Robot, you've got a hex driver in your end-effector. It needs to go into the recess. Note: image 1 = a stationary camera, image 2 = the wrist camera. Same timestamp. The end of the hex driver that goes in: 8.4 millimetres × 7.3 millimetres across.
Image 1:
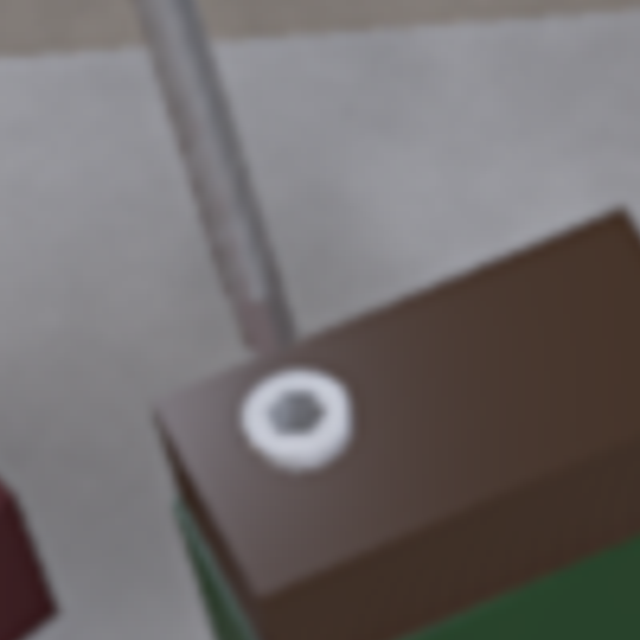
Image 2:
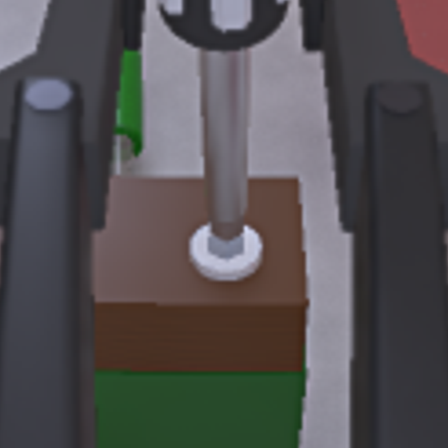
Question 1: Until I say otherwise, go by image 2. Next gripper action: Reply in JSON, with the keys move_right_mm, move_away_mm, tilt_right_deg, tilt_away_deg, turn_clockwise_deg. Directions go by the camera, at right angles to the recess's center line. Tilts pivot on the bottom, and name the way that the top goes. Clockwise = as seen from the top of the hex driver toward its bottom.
{"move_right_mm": 0.0, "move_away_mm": 4.8, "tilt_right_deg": 1, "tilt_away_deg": 18, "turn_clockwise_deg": 0}
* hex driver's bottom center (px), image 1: (271, 342)
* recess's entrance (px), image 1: (296, 413)
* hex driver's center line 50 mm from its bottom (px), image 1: (176, 36)
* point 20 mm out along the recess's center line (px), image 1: (274, 326)
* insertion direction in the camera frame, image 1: [0.00, 0.46, 0.89]
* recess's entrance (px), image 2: (226, 245)
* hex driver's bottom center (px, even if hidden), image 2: (226, 226)
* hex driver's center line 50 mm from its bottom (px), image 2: (224, 99)
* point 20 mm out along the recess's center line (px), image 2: (227, 180)
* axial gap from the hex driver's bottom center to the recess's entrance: 1.11 cm
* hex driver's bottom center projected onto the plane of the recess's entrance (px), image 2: (225, 261)
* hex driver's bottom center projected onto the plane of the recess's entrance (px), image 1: (283, 390)
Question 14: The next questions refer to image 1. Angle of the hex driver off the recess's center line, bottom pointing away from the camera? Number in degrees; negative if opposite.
-18
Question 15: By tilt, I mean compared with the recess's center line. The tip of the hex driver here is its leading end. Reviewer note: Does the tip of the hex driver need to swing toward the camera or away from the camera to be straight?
The tip needs to swing 18° away from the camera.
